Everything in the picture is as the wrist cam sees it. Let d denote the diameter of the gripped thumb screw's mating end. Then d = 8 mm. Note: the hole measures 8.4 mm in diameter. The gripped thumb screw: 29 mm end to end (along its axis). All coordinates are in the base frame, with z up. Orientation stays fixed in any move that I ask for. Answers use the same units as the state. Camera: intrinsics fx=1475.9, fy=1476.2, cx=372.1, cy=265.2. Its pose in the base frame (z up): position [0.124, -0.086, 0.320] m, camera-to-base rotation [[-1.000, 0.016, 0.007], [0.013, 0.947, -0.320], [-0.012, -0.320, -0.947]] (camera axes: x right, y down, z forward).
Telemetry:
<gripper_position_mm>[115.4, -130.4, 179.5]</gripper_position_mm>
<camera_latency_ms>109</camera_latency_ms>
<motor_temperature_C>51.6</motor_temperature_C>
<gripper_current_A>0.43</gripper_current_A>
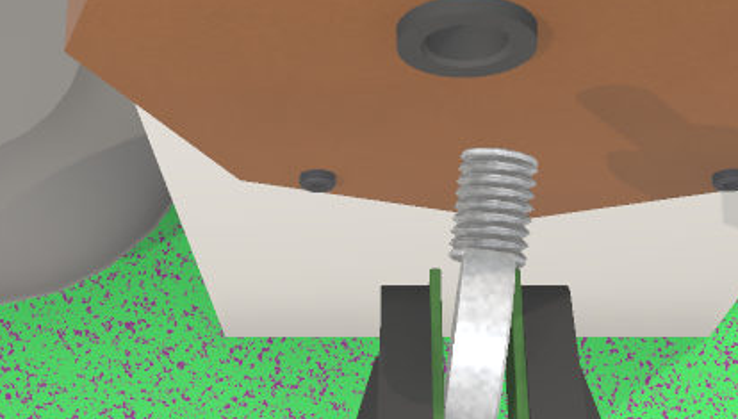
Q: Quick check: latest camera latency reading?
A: 109 ms
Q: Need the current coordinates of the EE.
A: [115.4, -130.4, 179.5]
